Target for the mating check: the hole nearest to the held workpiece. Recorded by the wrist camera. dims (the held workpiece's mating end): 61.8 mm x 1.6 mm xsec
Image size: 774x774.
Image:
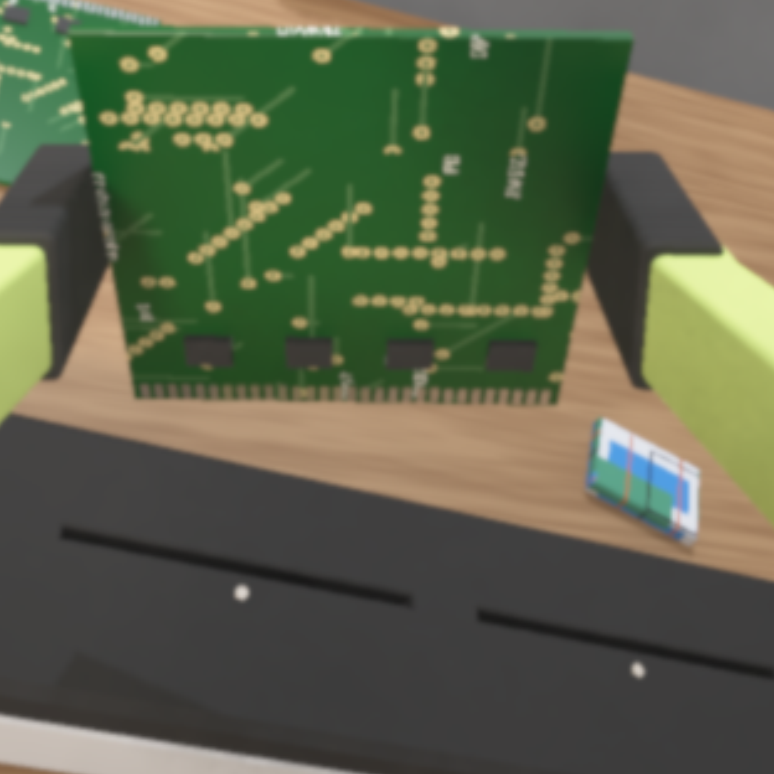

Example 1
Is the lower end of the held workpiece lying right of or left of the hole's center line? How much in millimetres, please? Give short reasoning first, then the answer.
Lower end at (345, 398), hole at (243, 567)
Gap along the axis ≈ 47.8 mm
Pushed straight in, it lands at (243, 545)
Its miss has a component of 1.5 px left
Scale that way ≈ 5.69 px/mm
Offset = 1.5 / 5.69 = 0.3 mm
=> left, 0.3 mm
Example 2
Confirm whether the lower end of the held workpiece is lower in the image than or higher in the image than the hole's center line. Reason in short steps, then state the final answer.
Lower end at (345, 398), hole at (243, 567)
Gap along the axis ≈ 47.8 mm
Pushed straight in, it lands at (243, 545)
Its miss has a component of 21.3 px up in the image
Scale that way ≈ 5.99 px/mm
Offset = 21.3 / 5.99 = 3.6 mm
=> higher
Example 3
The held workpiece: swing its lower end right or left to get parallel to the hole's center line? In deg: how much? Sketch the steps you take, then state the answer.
Lower end at (345, 398)
50 mm back along its center line: (348, 158)
If it were straight, that would be at (496, 181)
The difference has a component of 141.1 px left
At about 7.85 px/mm, that's 141.1 / 7.85 = 18.0 mm
Its top leans asin(18.0 / 50) = 21° that way, so its lower end points right
=> left, 21 deg
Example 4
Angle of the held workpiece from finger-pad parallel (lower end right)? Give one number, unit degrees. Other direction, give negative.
0
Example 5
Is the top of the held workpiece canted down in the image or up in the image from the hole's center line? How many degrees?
up, 1 deg
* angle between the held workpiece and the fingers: 67 deg
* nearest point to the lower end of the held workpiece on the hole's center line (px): (347, 420)
